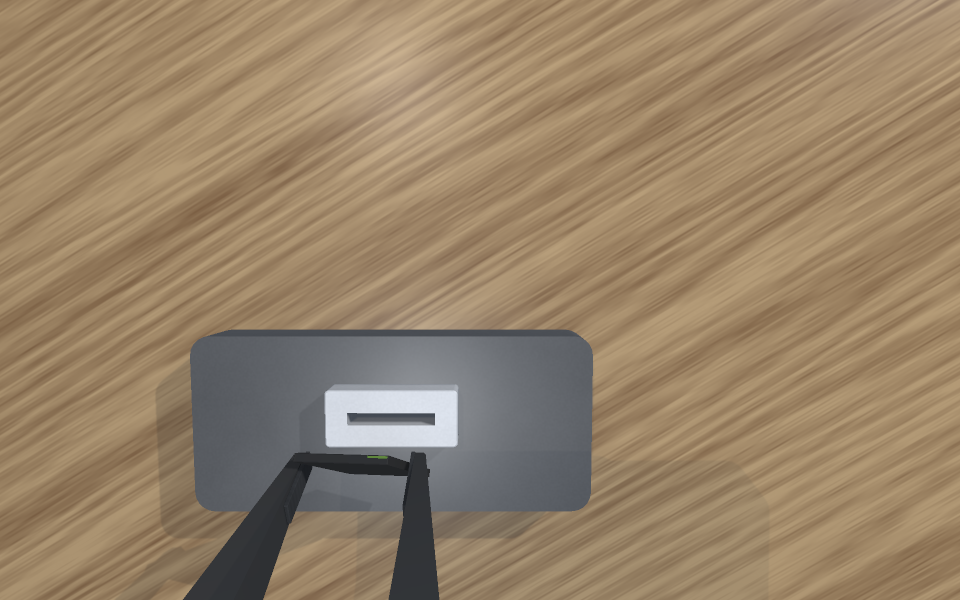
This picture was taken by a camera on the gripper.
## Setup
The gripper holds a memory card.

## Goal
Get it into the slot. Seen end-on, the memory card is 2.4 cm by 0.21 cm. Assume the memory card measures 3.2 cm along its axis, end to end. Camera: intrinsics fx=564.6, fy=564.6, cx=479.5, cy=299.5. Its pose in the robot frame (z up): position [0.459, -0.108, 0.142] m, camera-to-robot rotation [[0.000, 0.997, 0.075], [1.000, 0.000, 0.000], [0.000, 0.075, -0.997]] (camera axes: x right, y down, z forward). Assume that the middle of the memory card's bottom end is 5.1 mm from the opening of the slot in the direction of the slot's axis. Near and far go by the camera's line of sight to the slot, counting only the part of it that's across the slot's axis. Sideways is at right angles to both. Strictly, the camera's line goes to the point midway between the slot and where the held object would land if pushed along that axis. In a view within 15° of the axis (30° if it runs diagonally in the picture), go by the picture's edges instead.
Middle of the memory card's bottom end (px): (389, 471)
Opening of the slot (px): (391, 419)
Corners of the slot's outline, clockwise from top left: (347, 413), (434, 413), (434, 425), (347, 425)
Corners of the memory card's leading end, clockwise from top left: (351, 466), (430, 469), (429, 477), (350, 474)
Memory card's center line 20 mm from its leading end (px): (360, 464)
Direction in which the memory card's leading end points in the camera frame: [0.22, 0.37, 0.90]
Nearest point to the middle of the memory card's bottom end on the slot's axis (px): (388, 424)
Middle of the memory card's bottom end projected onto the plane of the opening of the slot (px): (392, 465)

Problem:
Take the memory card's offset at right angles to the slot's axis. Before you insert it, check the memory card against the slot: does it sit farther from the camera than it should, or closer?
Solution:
Farther

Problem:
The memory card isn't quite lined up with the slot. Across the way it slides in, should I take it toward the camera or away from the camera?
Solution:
toward

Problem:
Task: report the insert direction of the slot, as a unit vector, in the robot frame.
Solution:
[0.00, 0.00, -1.00]

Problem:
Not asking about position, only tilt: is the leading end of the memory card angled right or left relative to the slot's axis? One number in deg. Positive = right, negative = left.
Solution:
22.8

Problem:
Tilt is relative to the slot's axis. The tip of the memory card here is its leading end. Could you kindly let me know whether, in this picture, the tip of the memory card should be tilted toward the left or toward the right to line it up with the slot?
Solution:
The tip should be tilted toward the left.

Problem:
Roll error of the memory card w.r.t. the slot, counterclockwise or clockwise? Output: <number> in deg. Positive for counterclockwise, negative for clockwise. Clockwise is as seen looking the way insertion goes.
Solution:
0.0

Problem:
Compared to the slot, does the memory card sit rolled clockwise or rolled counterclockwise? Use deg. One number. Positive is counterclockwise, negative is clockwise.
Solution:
0.0

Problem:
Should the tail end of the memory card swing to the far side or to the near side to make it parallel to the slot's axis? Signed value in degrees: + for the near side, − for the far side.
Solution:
-18.9

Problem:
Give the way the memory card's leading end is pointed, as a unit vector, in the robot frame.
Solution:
[0.44, 0.22, -0.87]

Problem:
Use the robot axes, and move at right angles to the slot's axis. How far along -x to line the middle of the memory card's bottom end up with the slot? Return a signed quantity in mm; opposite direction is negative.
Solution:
14
